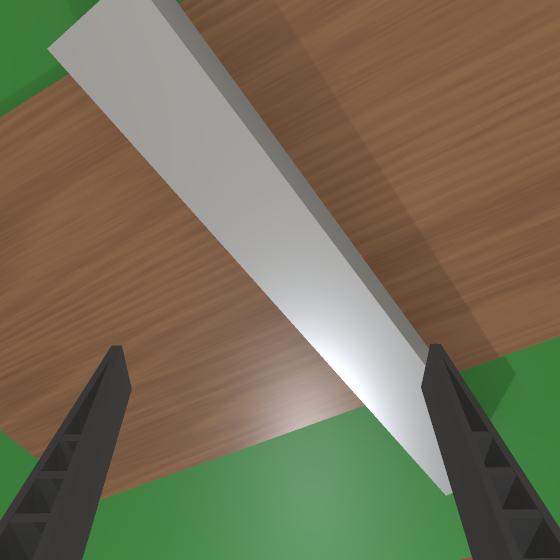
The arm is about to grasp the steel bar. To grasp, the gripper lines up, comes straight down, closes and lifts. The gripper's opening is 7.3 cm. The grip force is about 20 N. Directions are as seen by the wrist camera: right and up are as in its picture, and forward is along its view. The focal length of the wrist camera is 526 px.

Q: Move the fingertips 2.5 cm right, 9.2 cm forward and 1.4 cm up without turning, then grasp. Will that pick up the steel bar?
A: No

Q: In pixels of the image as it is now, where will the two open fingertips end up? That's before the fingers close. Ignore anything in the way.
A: [249, 296] and [423, 295]

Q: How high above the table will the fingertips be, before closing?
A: 1.1 cm

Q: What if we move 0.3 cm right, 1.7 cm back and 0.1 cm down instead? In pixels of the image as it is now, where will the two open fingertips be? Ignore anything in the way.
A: [116, 386] and [459, 384]

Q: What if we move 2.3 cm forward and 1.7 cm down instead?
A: [150, 412] and [403, 411]

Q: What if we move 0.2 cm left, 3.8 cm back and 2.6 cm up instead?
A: [50, 250] and [475, 249]

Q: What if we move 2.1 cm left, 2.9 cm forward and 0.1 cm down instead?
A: [83, 354] and [327, 352]

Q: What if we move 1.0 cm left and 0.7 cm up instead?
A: [86, 340] and [385, 339]

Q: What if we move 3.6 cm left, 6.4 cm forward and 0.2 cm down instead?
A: [79, 343] and [278, 342]
